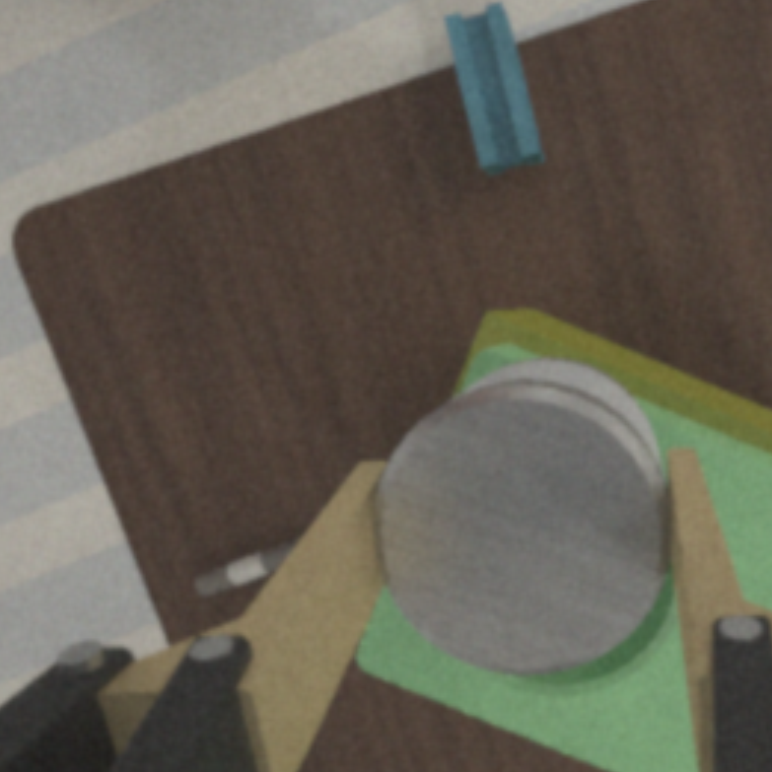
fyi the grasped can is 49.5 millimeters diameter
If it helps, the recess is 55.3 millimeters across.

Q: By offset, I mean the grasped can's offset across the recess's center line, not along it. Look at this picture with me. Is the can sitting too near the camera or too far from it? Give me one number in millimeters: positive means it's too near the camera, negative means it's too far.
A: +24 mm
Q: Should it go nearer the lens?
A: No
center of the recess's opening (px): (557, 574)
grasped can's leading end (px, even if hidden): (549, 466)
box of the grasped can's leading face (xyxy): [448, 366, 650, 563]
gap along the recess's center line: 2 mm
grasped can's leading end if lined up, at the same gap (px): (556, 577)
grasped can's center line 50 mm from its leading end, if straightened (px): (521, 522)
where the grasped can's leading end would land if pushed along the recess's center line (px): (550, 465)
